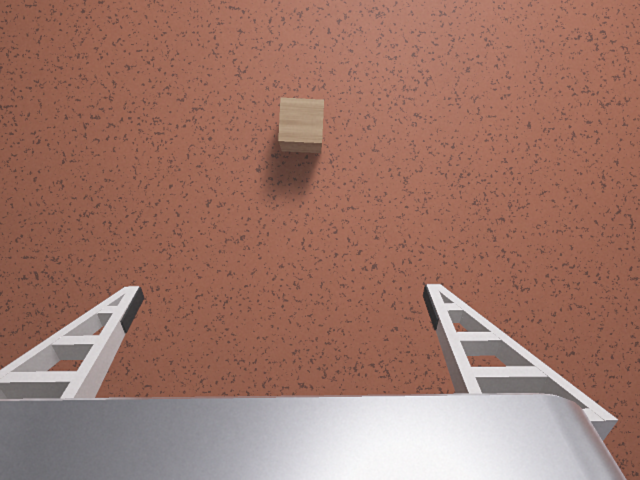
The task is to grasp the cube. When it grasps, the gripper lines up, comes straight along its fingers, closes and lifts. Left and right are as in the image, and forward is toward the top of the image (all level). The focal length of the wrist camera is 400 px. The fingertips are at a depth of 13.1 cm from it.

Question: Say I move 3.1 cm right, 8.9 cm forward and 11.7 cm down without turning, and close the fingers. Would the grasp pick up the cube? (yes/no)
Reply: yes

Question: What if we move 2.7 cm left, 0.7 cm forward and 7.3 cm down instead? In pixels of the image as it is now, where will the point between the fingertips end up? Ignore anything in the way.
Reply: [241, 260]

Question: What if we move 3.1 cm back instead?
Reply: [283, 386]

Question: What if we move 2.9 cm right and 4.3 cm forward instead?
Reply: [373, 159]

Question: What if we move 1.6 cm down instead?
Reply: [287, 286]
